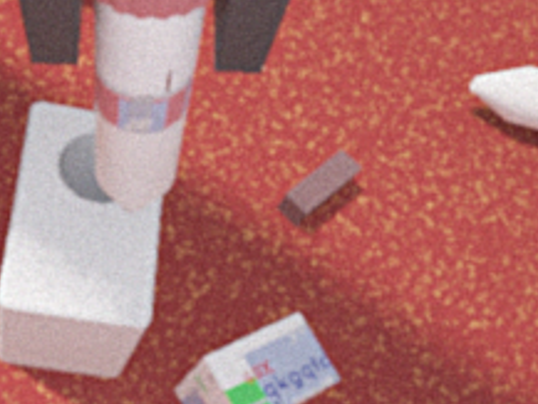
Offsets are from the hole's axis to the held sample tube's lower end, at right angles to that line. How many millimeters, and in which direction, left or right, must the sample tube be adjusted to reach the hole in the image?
12.2 mm, left
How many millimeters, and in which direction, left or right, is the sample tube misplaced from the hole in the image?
12.2 mm, right
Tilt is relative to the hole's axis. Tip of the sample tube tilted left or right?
Right
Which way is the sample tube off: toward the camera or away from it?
Toward the camera, 9.7 mm.
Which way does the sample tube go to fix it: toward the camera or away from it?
Away from the camera, 9.7 mm.
